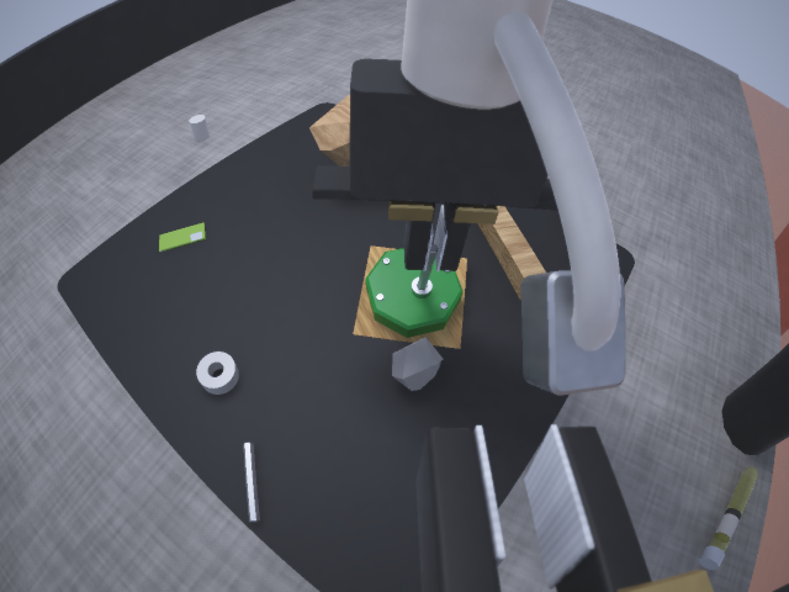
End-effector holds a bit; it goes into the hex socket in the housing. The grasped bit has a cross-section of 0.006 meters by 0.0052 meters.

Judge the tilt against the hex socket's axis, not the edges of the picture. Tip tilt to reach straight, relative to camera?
3° toward the camera.
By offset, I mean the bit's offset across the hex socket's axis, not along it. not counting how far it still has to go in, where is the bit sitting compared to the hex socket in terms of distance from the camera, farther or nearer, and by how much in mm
nearer, 2.4 mm
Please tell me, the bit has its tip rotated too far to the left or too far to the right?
Too far to the left.
